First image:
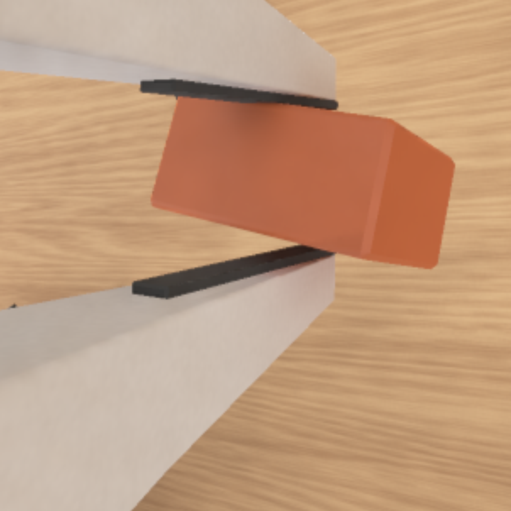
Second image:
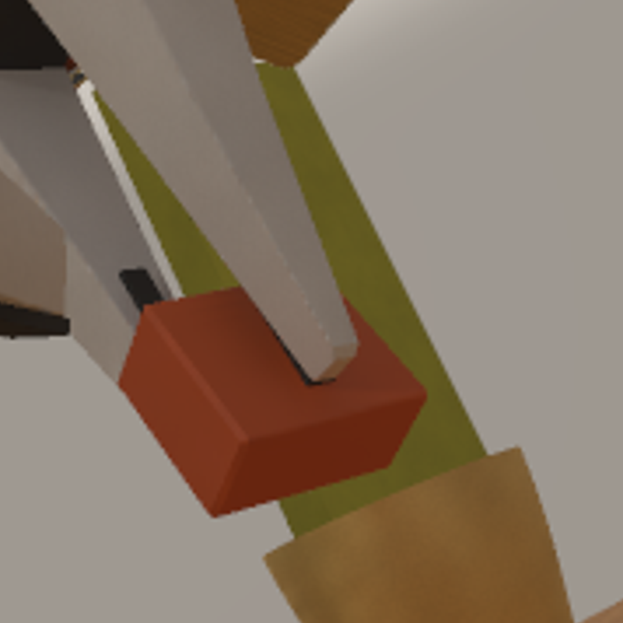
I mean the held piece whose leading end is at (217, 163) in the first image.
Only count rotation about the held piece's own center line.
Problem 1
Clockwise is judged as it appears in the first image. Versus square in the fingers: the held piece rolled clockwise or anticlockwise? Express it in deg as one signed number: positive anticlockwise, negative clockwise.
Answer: -11
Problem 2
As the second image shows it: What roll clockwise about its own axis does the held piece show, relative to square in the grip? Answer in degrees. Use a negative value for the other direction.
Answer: -11
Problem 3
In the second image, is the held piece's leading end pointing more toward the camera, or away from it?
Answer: toward
